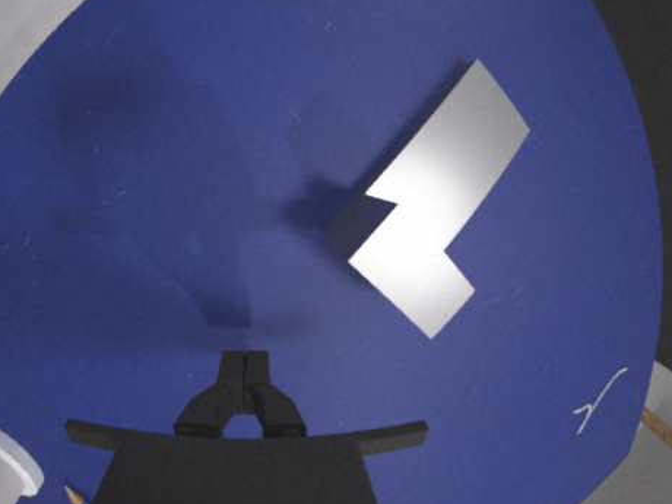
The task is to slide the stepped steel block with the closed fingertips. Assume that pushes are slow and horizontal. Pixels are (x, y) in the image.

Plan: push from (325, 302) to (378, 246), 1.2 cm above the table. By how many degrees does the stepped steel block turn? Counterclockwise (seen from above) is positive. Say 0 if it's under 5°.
0
